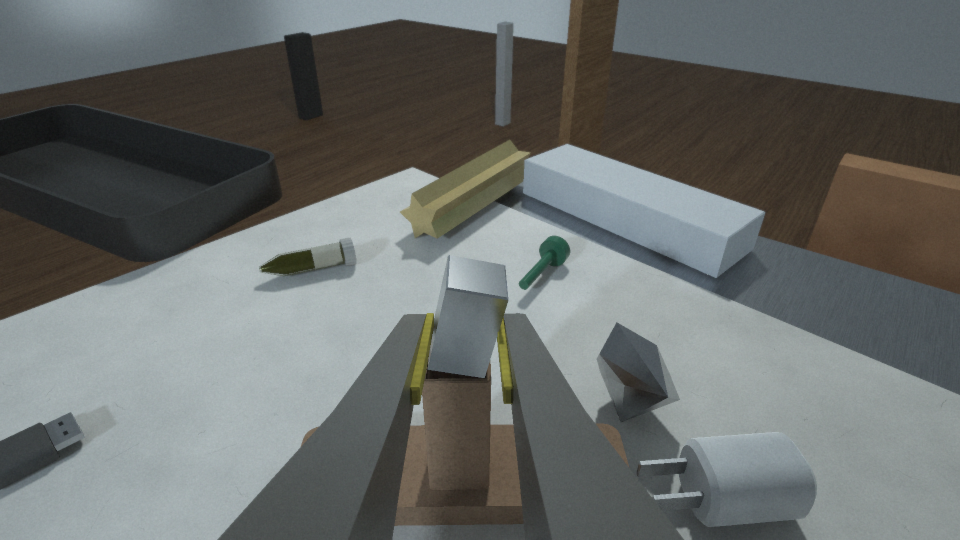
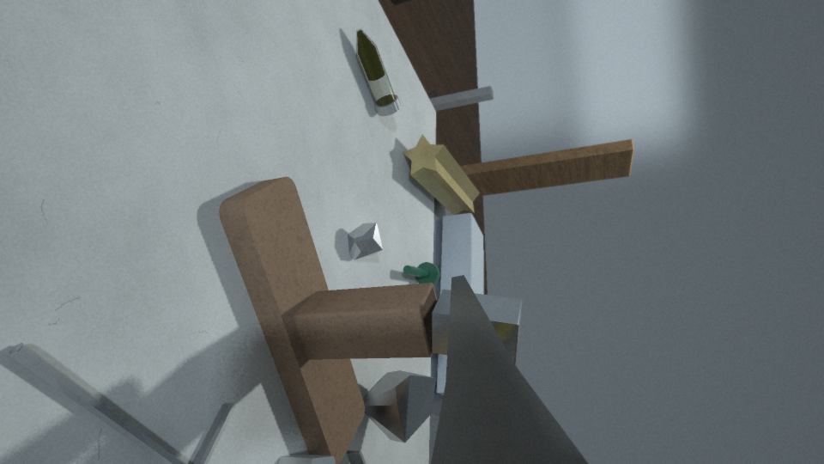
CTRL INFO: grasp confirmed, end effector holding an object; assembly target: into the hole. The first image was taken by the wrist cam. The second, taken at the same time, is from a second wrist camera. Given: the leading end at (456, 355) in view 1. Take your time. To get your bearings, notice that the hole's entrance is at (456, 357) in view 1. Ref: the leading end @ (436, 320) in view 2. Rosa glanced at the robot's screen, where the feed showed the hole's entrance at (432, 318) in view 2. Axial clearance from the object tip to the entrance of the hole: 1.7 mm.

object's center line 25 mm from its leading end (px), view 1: (475, 285)
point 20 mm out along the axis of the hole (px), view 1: (455, 302)
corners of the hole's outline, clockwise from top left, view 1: (429, 339), (485, 338), (486, 378), (425, 378)
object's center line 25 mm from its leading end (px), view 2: (509, 330)
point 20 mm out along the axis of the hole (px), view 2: (488, 316)
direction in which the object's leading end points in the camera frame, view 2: [-0.96, -0.10, 0.26]
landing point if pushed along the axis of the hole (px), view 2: (431, 320)
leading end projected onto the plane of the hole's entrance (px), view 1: (456, 360)

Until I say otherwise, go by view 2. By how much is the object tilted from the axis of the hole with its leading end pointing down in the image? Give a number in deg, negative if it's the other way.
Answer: -11

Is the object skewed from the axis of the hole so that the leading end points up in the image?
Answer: yes

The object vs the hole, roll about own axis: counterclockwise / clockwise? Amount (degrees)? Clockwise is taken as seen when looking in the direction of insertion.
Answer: 0°

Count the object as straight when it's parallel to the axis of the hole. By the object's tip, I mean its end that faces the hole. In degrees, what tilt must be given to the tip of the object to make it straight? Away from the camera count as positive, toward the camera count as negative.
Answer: +6°
